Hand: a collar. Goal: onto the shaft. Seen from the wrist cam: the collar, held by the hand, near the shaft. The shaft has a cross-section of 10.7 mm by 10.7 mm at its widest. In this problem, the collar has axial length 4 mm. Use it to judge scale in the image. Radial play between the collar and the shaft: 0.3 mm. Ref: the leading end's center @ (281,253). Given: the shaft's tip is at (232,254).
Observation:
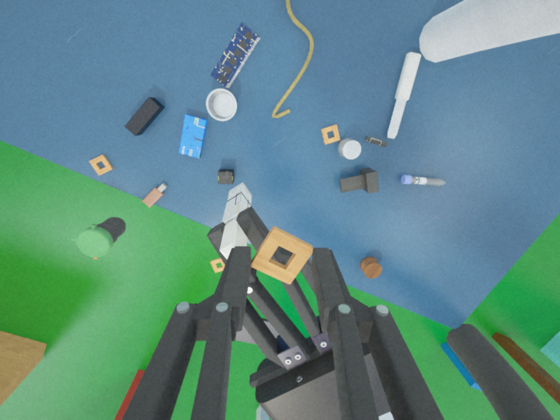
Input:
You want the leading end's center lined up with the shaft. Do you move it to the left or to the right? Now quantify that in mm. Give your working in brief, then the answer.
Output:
Leading end at (281,253), shaft at (232,254)
Gap along the axis ≈ 0.8 mm
Pushed straight on, it lands at (281,253)
Its miss has a component of 48.7 px to the right
Scale that way ≈ 1.79 px/mm
Offset = 48.7 / 1.79 = 27.2 mm
So: Left, 27.2 mm
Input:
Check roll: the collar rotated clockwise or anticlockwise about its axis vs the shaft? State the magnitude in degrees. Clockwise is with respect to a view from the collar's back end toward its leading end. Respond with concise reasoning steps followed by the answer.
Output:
Across its leading end, its midline runs from (261,244) to (300,263)
Matched to the shaft, that would run from (269,236) to (293,270)
So it's rolled about 27° anticlockwise
So: Anticlockwise, 27°
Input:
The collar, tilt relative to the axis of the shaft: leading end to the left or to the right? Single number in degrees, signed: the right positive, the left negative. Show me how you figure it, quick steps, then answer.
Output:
Leading end at (281,253)
10 mm back along its center line: (283,263)
If it were straight, that would be at (283,264)
The difference has a component of 0.4 px to the left
At about 1.88 px/mm, that's 0.4 / 1.88 = 0.2 mm
Its back end leans asin(0.2 / 10) = 1° that way, so its leading end points to the right
So: 1
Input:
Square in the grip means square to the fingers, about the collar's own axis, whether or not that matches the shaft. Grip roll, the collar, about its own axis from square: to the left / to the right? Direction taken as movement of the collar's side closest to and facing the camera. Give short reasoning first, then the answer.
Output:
Across its leading end, its midline runs from (261,244) to (300,263)
Square in the fingers, that would run from (258,254) to (304,253)
So it's rolled about 29° to the right
So: Right
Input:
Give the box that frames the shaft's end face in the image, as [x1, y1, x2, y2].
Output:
[224, 247, 241, 261]
